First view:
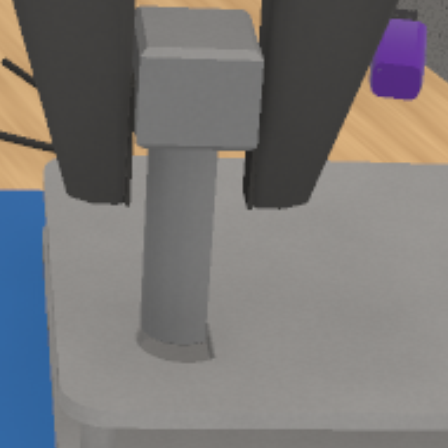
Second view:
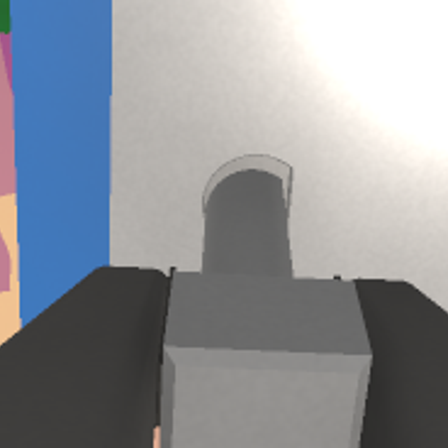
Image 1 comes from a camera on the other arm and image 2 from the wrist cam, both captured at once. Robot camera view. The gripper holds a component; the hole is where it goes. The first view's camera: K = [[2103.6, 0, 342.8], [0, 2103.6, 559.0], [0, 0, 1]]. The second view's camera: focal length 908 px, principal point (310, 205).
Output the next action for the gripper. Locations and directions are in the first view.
It's lined up and straight, so guide it straight in.
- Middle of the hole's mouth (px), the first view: (182, 338)
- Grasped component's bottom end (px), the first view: (179, 325)
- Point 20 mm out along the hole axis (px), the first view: (190, 211)
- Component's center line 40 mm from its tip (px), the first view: (195, 57)
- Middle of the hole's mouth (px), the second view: (255, 205)
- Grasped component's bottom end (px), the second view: (252, 211)
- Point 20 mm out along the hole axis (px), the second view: (260, 283)
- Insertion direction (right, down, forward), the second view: [-0.08, -0.40, 0.91]
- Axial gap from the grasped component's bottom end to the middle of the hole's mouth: 2.1 mm
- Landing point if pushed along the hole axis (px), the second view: (252, 204)
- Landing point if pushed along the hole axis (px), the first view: (178, 338)

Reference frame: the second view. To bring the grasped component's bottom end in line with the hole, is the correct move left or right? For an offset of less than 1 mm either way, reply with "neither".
neither

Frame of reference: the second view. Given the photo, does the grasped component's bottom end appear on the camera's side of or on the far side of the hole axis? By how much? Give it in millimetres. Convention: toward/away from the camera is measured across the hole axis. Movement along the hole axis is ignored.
Camera's side, 0.1 mm
